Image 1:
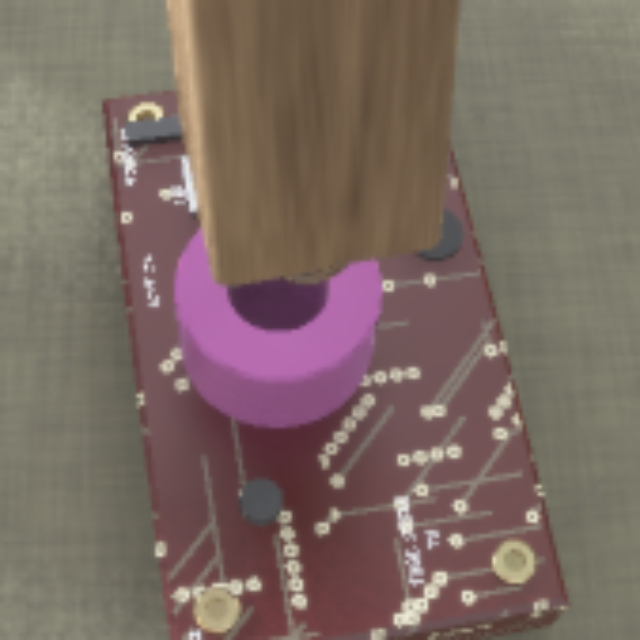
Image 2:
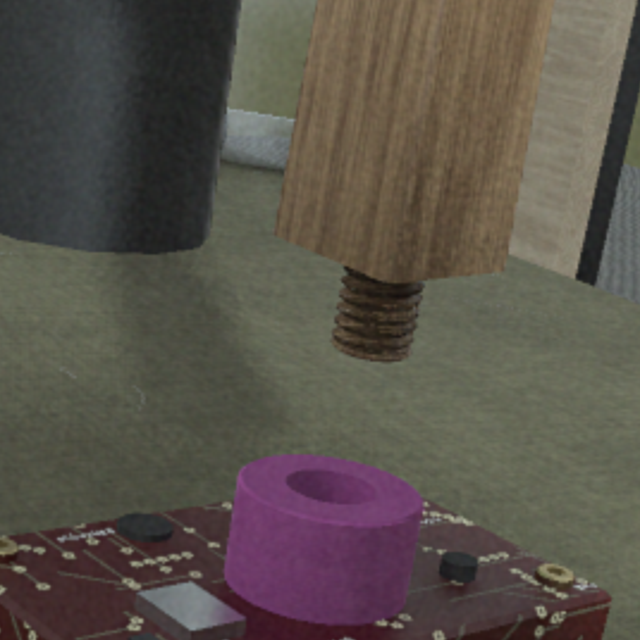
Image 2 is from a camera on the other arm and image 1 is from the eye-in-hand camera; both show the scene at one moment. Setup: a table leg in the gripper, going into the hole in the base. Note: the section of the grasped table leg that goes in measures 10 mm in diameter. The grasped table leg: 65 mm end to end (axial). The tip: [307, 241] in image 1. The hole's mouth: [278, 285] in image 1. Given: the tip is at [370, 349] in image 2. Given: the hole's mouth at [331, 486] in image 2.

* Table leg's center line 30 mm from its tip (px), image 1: [303, 41]
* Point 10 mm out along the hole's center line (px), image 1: [279, 239]
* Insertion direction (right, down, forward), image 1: [-0.01, 0.46, 0.89]
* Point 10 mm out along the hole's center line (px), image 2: [345, 408]
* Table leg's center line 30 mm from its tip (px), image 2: [418, 94]
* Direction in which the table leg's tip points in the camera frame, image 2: [-0.13, 0.90, 0.42]
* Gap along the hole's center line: 16.4 mm
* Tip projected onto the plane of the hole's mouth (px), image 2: [347, 477]
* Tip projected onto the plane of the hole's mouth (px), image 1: [302, 318]

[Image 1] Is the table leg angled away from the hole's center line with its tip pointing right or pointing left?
Right

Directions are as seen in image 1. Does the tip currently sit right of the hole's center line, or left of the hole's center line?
Right

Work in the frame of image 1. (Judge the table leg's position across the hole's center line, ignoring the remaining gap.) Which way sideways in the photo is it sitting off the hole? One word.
right

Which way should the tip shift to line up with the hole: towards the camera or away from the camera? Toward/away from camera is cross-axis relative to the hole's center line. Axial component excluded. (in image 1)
Away

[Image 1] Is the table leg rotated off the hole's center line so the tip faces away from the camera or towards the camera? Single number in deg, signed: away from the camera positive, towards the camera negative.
-1

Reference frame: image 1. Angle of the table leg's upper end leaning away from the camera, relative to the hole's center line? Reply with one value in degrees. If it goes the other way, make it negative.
+1

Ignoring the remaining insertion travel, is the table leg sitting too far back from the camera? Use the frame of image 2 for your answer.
Yes.

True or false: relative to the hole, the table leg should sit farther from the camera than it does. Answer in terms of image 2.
False
